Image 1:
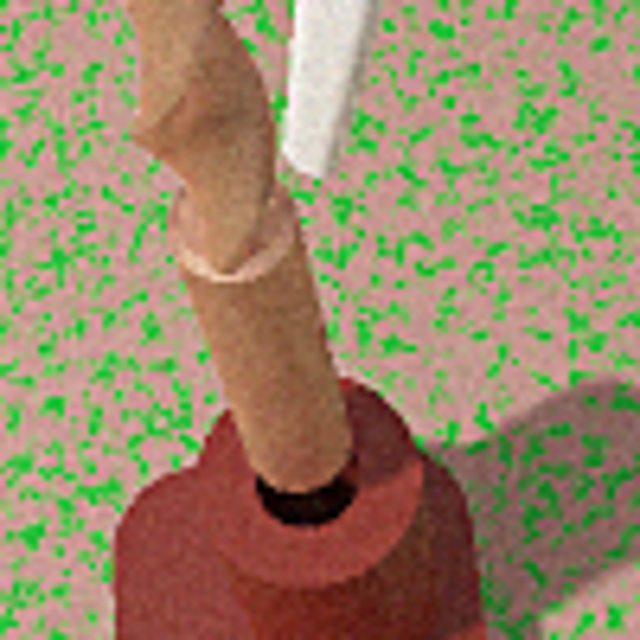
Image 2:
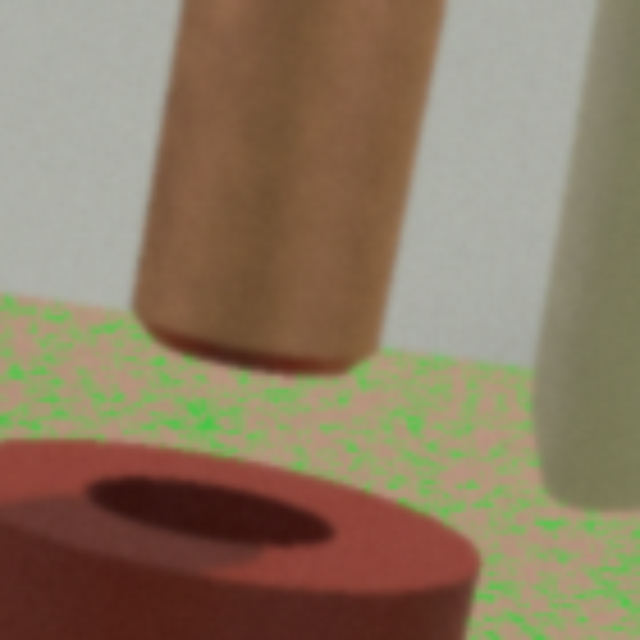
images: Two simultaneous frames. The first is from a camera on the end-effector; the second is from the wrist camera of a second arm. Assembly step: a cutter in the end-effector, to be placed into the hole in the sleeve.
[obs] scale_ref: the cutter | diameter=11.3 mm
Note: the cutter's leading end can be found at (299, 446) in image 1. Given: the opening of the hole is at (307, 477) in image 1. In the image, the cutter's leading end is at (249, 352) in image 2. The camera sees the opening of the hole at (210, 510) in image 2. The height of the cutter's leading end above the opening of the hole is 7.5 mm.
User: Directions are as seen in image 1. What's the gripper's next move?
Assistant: Move the cutter 0.9 mm to the near side. Then guide it straight in.
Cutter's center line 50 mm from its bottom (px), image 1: (238, 242)
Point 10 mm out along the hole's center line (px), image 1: (297, 445)
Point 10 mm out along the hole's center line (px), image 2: (250, 290)
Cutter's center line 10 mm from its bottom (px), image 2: (291, 122)
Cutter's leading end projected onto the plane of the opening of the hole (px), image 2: (219, 516)
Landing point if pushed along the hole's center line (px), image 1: (307, 469)
